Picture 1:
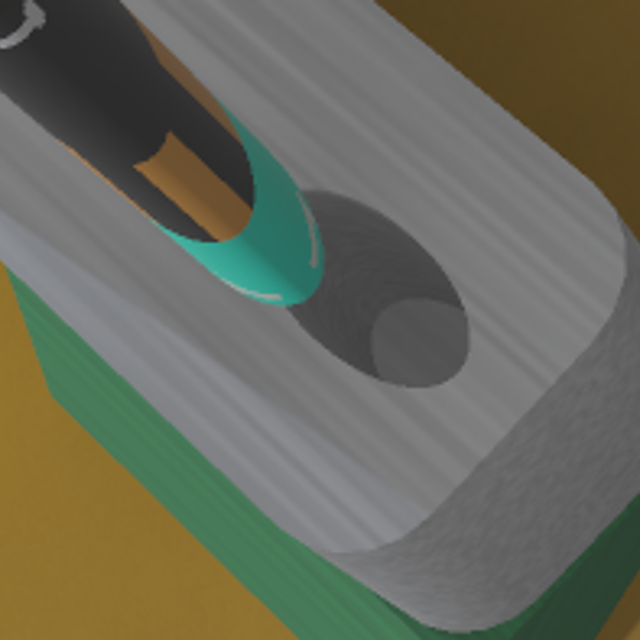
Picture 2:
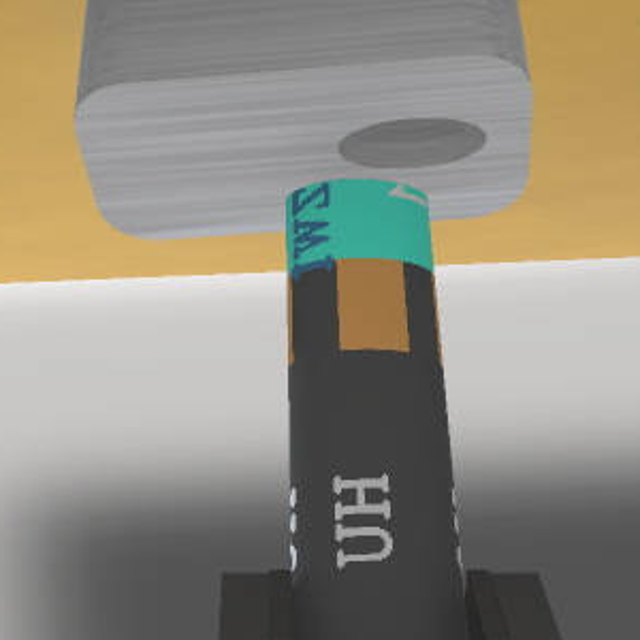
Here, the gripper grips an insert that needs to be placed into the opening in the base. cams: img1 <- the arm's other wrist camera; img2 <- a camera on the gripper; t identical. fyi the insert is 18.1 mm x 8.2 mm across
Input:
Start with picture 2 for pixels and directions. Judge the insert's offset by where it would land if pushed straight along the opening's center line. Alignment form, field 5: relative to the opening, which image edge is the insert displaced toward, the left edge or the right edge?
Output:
Left edge
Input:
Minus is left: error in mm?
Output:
-7.5 mm
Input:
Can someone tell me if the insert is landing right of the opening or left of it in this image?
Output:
It's landing left of it.
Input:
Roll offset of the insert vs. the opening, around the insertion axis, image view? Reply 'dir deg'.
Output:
cw 6
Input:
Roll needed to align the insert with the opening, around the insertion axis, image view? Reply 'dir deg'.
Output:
ccw 6
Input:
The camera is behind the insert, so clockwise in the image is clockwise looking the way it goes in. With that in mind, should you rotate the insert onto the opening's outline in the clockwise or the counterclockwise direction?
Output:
Rotate it in the counterclockwise direction.
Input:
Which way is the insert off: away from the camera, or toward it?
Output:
away
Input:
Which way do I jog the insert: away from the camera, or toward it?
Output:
toward
